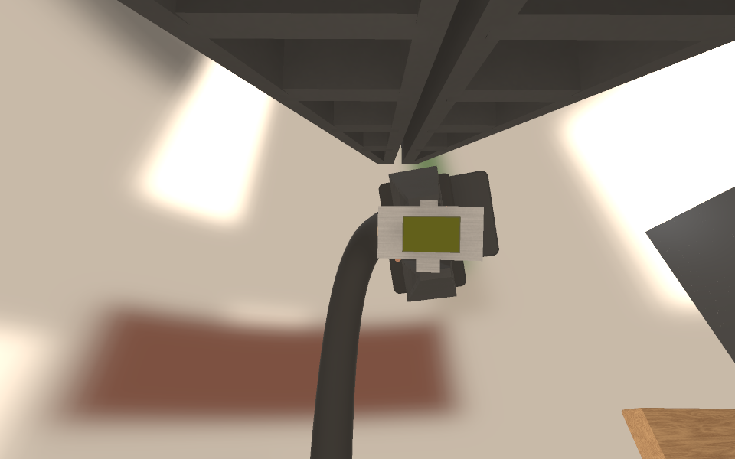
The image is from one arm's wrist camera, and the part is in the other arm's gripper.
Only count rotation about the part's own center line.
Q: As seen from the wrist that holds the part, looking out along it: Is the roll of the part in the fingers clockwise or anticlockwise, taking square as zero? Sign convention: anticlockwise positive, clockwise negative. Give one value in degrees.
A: 9
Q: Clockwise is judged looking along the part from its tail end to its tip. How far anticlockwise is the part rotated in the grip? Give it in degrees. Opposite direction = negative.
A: 9
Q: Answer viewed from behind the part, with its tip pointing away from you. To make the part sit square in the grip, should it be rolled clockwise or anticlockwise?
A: clockwise
